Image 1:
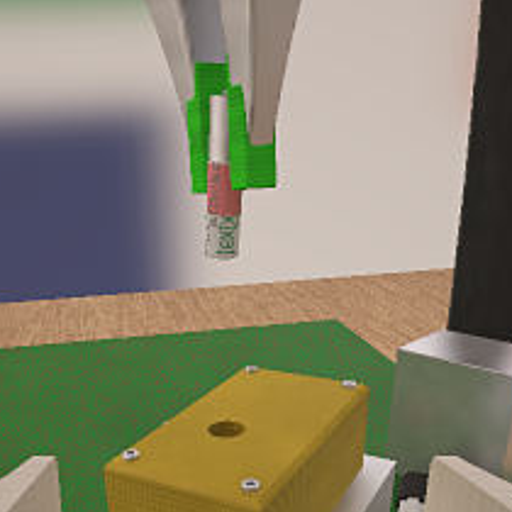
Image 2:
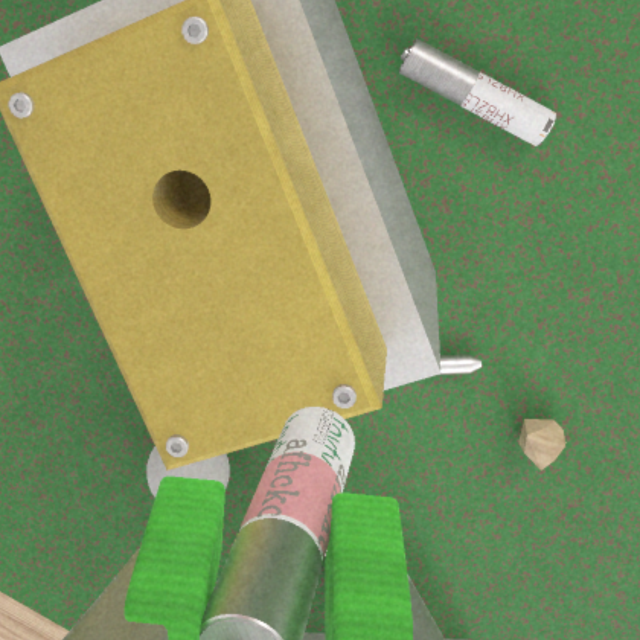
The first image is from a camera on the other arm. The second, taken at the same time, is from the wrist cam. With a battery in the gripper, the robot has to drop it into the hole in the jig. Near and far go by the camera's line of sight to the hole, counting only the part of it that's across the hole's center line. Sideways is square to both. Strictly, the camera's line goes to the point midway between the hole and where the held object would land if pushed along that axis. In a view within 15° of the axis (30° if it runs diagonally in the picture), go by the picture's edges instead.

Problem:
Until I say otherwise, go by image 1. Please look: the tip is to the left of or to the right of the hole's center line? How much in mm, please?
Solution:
left, 0.2 mm
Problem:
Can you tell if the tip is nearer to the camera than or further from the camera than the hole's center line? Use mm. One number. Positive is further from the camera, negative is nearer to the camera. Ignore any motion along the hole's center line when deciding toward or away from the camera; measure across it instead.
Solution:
38.9
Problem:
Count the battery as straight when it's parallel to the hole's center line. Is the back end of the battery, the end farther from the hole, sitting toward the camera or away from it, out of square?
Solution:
Toward the camera
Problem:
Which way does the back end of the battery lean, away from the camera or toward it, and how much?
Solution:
Toward the camera, 2 degrees.
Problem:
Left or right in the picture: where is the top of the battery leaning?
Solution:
Right
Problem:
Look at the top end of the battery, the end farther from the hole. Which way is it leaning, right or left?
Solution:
Right
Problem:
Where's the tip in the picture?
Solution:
(221, 255)
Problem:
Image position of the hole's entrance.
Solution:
(226, 429)
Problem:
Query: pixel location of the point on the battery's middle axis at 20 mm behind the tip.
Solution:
(224, 187)
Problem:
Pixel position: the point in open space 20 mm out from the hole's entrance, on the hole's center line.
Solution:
(224, 363)
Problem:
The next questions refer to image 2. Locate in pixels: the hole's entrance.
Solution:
(181, 199)
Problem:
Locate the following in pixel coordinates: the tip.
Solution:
(318, 438)
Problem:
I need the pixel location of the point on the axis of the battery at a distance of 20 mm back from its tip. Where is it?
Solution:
(290, 519)
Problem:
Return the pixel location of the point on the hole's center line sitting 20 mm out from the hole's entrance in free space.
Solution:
(151, 227)
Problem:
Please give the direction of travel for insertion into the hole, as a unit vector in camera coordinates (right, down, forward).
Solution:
[0.17, -0.29, 0.94]
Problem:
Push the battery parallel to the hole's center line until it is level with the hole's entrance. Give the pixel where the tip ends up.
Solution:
(342, 332)
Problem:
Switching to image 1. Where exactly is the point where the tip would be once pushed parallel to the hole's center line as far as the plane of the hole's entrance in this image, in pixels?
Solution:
(224, 380)
